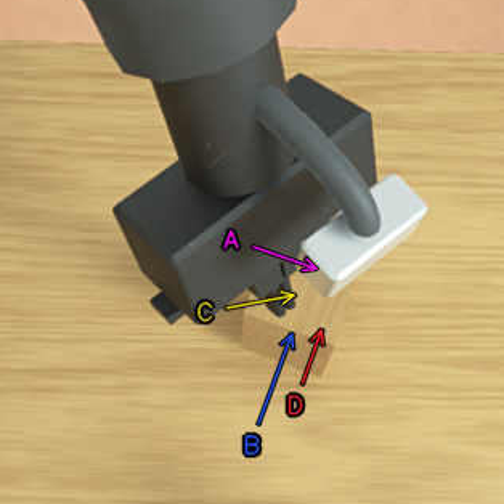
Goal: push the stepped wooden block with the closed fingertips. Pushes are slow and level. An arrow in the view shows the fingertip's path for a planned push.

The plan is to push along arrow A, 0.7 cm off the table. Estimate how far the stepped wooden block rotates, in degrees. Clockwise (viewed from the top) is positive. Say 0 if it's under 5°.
31
